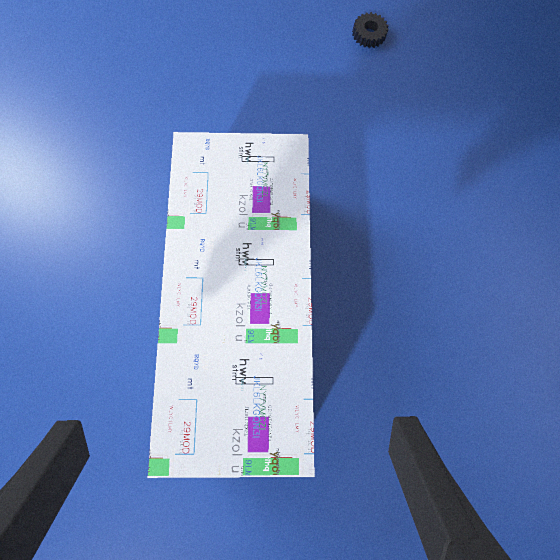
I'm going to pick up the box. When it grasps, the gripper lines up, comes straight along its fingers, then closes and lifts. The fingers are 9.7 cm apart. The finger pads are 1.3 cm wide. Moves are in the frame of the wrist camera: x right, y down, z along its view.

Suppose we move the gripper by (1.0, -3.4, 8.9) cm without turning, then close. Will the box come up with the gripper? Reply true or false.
false
